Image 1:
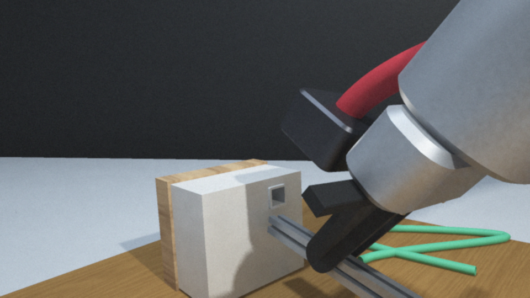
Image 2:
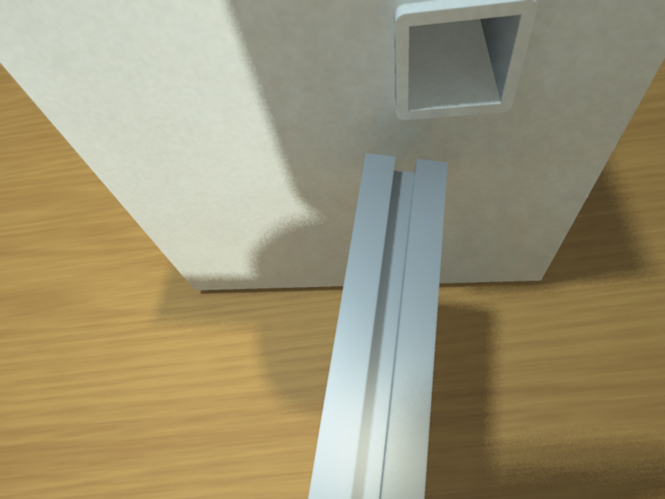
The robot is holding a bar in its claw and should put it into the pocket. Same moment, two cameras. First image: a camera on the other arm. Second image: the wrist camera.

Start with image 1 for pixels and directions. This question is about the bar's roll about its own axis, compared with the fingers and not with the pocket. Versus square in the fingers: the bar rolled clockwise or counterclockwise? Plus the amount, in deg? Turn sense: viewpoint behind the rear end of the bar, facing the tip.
0 degrees
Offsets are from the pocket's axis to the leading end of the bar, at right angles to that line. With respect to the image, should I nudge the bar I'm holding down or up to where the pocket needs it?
up
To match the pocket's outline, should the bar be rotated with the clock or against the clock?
against
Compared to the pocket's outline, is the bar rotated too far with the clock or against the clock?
with
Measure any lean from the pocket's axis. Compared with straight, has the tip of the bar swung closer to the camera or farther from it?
farther
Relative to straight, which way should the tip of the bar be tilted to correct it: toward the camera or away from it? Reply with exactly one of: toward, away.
toward
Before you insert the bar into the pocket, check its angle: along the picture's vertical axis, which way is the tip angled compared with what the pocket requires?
Up
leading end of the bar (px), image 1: (275, 223)
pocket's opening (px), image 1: (278, 196)
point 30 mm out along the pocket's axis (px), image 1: (315, 206)
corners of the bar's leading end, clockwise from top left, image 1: (269, 216), (282, 214), (281, 230), (267, 232)
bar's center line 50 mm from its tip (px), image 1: (332, 260)
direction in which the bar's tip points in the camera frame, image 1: [-0.53, -0.20, 0.82]
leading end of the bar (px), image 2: (401, 181)
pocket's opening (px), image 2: (458, 68)
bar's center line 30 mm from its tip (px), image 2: (373, 418)
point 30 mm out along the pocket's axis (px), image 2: (507, 333)
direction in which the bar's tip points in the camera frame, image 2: [0.17, -0.89, 0.42]
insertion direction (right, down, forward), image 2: [0.04, -0.85, 0.53]
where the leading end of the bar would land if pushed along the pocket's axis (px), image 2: (400, 164)
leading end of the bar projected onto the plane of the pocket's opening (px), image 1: (271, 222)
